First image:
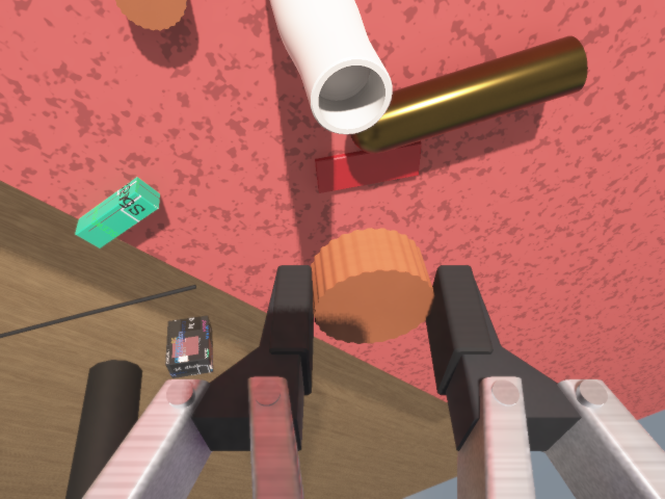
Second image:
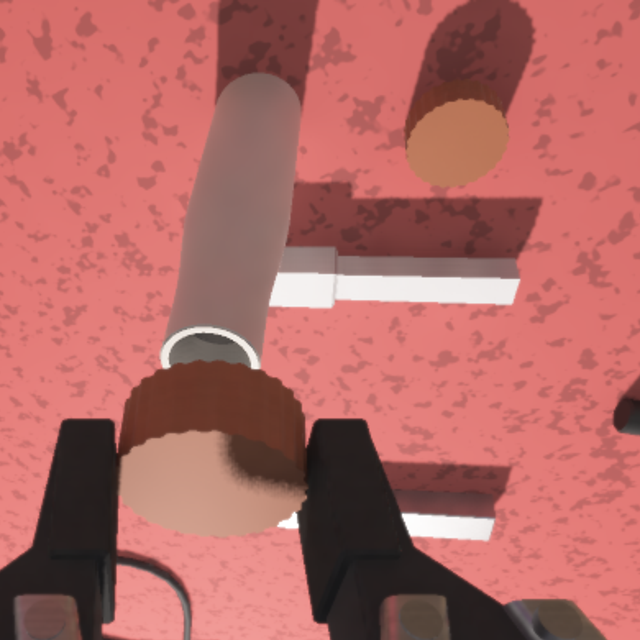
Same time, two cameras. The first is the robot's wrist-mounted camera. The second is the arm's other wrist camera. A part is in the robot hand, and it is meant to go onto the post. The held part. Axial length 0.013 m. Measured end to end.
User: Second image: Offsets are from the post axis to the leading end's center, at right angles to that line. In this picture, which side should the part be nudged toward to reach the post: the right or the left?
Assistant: It should be nudged toward the left.

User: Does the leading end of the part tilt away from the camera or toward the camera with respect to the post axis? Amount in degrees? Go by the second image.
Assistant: Toward, 1°

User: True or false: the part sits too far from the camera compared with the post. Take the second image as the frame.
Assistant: False

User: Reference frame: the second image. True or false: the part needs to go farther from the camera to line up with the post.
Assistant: True

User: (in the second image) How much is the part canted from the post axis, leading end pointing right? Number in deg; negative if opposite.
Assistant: -5
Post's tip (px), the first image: [352, 98]
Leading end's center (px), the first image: [366, 269]
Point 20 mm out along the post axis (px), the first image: [371, 142]
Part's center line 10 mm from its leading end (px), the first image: [372, 301]
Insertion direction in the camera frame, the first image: [-0.19, -0.73, 0.66]
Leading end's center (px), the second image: [212, 420]
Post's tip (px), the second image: [209, 363]
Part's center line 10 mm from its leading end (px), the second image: [209, 474]
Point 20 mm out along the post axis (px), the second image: [195, 434]
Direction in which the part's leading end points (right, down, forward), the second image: [0.11, -0.76, 0.64]
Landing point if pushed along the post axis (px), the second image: [239, 273]
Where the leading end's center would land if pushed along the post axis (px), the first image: [336, 177]
